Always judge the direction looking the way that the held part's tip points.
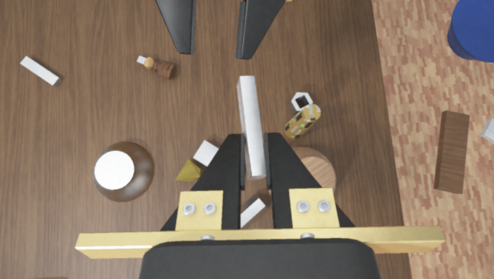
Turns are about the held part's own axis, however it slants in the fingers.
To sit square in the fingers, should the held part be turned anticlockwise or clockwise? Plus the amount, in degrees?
anticlockwise, 10.9°
